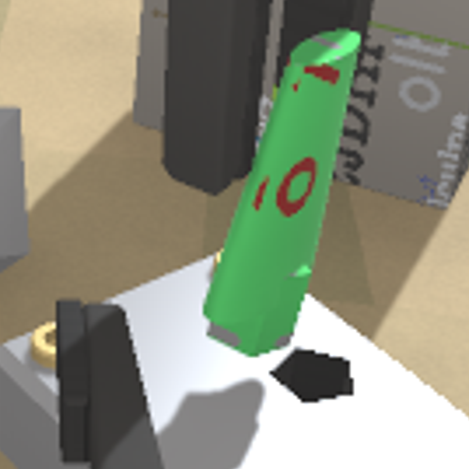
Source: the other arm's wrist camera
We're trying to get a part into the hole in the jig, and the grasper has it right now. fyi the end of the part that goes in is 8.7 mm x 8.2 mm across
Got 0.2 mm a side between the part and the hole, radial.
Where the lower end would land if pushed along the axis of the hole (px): [239, 381]
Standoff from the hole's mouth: 6 mm

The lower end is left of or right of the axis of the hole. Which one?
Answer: Left

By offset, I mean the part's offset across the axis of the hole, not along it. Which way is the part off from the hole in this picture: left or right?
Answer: left
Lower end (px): [245, 334]

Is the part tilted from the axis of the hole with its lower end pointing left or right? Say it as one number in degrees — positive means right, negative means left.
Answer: -6

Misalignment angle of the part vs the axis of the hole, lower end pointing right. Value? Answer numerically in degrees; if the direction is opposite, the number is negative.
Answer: -6
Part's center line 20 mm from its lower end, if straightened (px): [269, 170]
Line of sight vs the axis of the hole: 50 degrees

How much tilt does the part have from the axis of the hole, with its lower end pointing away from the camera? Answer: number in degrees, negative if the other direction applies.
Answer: -9

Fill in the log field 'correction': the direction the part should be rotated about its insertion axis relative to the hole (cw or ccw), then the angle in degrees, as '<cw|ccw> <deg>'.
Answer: cw 20

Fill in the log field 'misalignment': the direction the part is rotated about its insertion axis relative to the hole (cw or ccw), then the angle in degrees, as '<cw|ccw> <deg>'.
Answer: ccw 20

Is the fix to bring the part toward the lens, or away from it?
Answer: Away from the lens, 3 mm.

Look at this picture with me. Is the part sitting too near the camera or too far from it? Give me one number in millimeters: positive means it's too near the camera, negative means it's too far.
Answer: +3 mm
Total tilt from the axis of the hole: 11 degrees
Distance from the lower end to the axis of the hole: 8 mm
